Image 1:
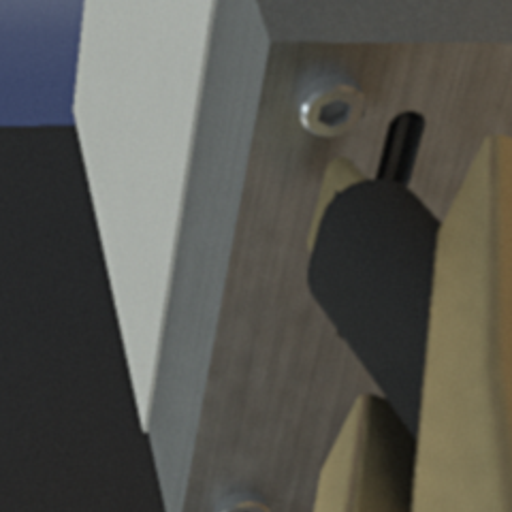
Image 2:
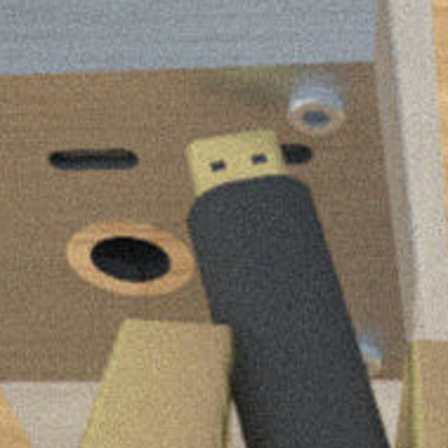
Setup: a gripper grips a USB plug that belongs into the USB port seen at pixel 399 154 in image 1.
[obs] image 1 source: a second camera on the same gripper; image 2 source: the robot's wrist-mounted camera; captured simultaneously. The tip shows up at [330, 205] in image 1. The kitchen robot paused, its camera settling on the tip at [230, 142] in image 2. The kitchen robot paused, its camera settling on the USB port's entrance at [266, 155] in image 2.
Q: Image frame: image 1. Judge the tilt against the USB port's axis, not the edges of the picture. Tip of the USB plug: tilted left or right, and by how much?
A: Left by 11°
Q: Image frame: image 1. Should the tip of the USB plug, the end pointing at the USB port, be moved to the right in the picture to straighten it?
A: Yes
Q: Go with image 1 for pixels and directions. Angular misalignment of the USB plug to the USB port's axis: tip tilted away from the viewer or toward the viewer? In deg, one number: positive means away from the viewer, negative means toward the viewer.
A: +14
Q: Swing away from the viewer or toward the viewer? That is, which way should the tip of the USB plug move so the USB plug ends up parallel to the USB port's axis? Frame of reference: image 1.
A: Toward
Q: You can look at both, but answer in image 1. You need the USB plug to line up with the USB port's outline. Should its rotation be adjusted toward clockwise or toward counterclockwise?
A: It should be adjusted toward counterclockwise.
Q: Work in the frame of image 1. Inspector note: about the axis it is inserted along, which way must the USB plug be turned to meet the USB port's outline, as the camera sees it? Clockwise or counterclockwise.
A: counterclockwise
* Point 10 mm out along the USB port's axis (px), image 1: [432, 242]
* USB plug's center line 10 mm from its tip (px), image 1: [376, 262]
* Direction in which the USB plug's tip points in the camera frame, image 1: [-0.39, -0.45, 0.80]
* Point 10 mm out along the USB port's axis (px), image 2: [257, 242]
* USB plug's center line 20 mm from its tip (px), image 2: [283, 330]
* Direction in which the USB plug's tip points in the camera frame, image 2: [-0.24, -0.85, 0.48]
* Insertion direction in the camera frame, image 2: [0.08, -0.85, 0.51]
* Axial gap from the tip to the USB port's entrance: 3.3 mm
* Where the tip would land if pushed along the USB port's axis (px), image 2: [233, 113]
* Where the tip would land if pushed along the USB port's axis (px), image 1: [320, 176]
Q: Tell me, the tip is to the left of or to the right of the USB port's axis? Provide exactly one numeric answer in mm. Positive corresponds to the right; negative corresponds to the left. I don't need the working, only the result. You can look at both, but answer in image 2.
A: -3.4
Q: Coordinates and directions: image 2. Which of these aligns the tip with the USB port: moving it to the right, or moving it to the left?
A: Right
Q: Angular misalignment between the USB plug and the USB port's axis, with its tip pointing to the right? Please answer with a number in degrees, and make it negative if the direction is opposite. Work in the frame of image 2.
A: -18
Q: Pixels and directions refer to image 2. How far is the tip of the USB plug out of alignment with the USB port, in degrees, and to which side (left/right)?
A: 18 degrees, left
